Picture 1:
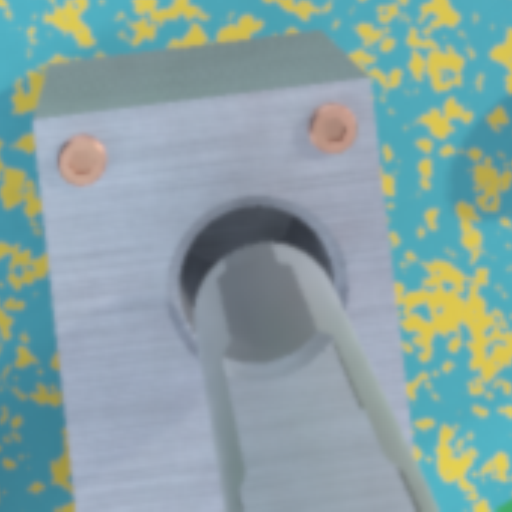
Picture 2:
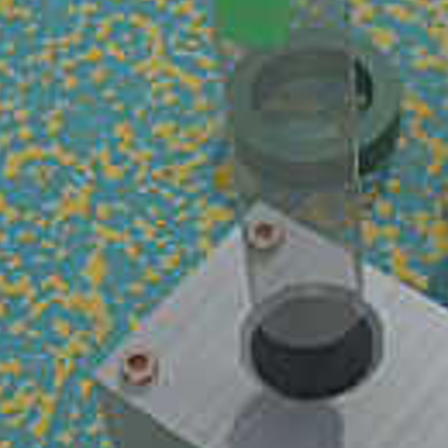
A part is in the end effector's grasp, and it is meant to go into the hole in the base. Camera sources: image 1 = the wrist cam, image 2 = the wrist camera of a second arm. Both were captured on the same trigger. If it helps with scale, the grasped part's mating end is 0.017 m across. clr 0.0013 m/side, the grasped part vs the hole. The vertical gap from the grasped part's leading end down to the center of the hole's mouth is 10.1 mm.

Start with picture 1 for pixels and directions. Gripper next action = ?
It's lined up and straight, so guide it straight in.
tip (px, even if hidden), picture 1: (265, 313)
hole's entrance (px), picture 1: (257, 287)
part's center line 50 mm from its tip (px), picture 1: (323, 497)
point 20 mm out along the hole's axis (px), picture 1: (274, 341)
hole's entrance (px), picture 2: (311, 341)
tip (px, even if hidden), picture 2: (307, 304)
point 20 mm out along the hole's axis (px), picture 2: (304, 265)
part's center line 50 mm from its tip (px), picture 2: (286, 77)
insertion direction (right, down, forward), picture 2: [0.12, 0.57, 0.81]
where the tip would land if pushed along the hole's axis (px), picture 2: (311, 341)
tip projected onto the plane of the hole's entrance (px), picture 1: (257, 287)
